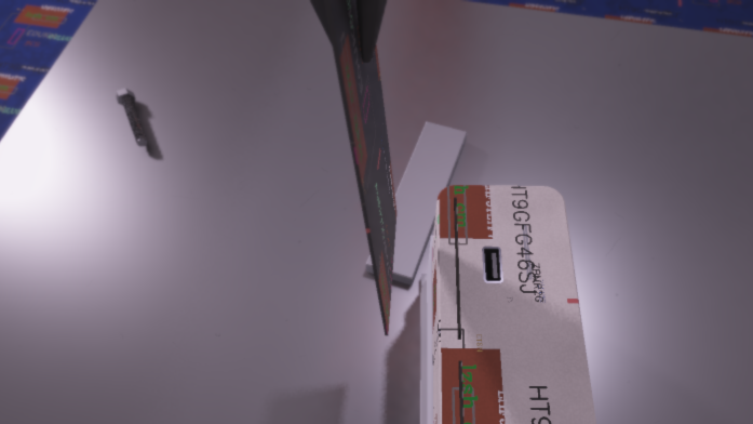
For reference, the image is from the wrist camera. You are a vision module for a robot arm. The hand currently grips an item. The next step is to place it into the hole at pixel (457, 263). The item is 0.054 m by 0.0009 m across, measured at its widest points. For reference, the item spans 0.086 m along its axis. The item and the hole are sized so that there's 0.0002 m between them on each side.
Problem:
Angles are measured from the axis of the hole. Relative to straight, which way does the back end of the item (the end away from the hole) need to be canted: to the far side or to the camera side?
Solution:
Camera side
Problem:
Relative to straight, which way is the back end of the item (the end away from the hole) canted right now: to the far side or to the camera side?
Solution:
Far side
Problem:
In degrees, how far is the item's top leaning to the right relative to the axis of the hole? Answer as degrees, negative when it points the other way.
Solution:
-7
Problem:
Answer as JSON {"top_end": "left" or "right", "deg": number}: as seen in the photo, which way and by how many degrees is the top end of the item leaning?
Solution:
{"top_end": "left", "deg": 7}
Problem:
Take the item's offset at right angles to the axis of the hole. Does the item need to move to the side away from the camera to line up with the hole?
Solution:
Yes
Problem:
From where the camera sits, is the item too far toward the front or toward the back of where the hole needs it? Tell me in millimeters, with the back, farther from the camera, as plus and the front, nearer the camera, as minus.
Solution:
-11 mm
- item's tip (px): (391, 266)
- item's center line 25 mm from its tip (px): (381, 198)
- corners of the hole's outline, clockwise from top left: (453, 200), (457, 200), (461, 336), (457, 336)
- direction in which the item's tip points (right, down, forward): [0.09, 0.70, 0.71]
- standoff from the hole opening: 15 mm
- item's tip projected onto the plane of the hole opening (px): (392, 288)
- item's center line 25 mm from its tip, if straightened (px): (389, 221)
